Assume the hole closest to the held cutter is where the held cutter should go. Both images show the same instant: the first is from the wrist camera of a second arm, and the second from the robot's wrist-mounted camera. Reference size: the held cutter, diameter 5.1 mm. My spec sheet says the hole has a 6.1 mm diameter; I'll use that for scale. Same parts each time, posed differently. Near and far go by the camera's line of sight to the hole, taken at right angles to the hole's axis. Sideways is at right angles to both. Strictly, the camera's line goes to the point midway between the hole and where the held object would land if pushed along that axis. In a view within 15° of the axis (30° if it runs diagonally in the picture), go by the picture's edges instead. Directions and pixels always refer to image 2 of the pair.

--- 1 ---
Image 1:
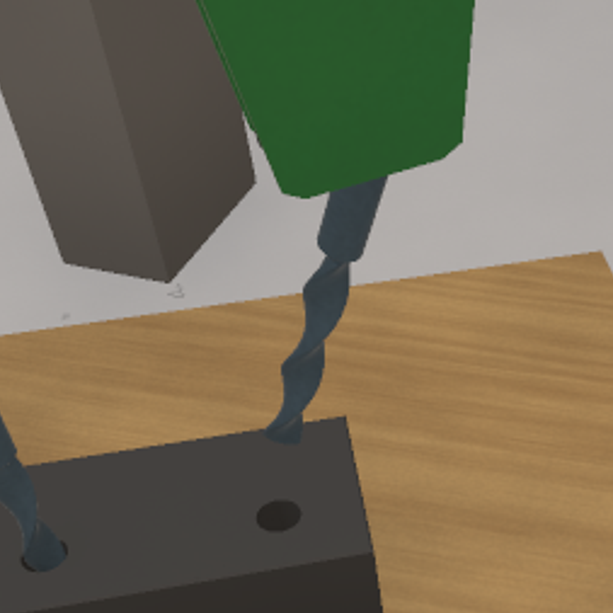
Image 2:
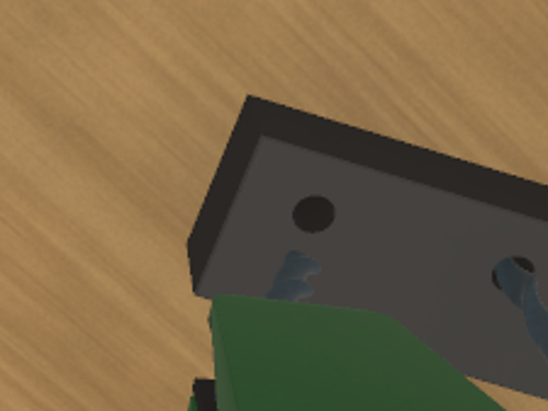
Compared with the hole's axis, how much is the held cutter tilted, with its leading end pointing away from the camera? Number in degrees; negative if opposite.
20
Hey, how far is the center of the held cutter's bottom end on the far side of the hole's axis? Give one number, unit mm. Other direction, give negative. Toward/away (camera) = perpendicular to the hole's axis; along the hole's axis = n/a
0.4
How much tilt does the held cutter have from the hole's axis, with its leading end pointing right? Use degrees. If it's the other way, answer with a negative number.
8

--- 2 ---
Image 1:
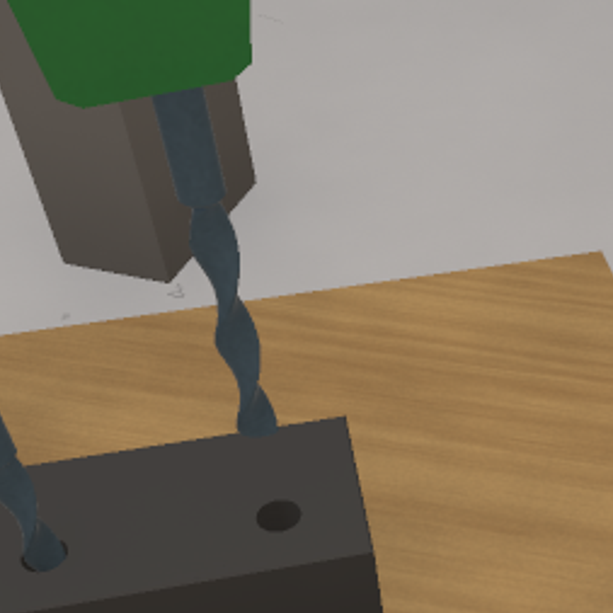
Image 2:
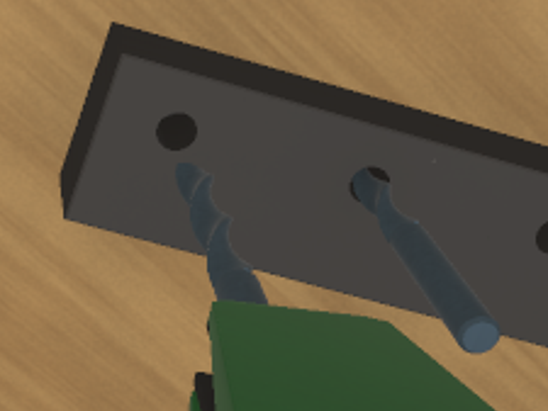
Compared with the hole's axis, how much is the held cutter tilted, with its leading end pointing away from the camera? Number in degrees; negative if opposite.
0
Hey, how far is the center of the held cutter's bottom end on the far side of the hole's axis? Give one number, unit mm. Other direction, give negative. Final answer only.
0.0
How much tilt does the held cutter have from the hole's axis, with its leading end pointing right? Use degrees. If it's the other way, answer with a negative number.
0

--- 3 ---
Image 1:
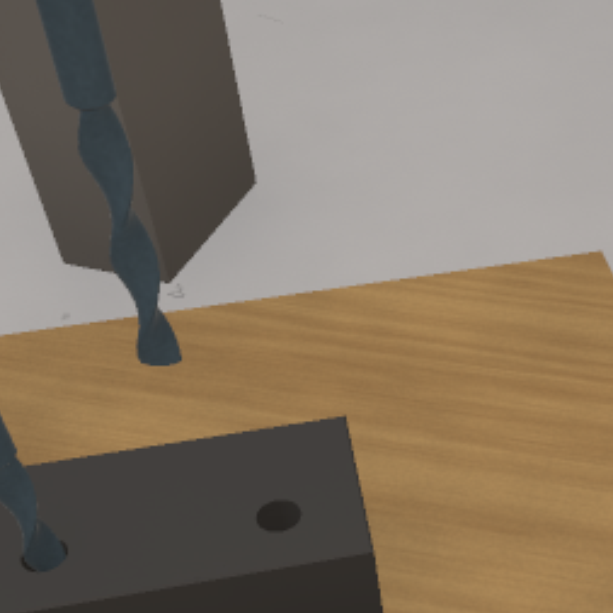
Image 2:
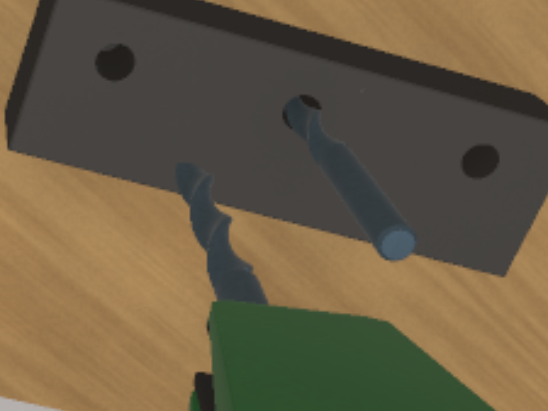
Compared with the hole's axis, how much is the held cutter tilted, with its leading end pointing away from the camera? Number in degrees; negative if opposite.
2
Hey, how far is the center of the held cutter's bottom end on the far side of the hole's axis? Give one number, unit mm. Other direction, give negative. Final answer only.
10.0
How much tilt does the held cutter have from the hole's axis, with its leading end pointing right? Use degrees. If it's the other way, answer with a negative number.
1

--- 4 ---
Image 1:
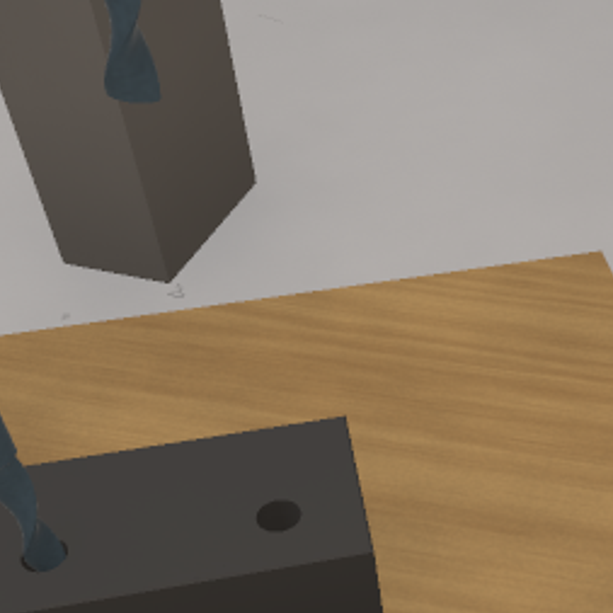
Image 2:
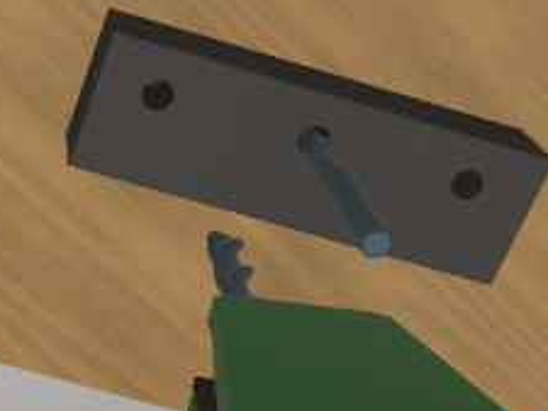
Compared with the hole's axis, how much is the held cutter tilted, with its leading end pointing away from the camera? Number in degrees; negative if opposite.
12
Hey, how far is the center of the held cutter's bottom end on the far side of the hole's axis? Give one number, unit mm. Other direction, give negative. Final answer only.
2.4
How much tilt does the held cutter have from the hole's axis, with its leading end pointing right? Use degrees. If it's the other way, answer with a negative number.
1

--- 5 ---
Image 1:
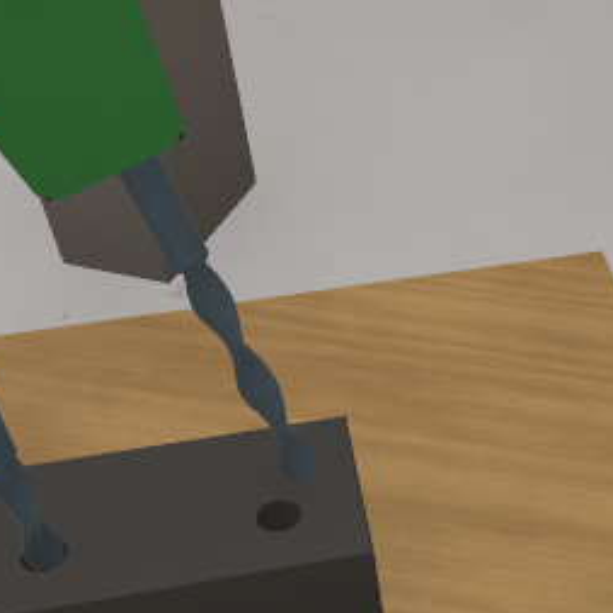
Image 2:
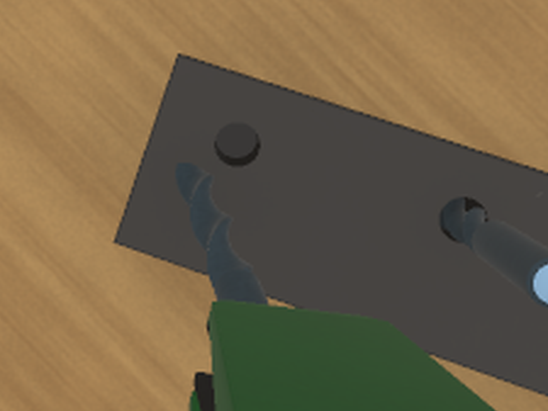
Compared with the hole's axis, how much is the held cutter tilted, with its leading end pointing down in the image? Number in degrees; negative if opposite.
-18
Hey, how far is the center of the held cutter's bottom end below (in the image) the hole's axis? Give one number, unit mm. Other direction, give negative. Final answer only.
3.8
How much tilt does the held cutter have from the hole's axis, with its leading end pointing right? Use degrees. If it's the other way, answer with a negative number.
-10
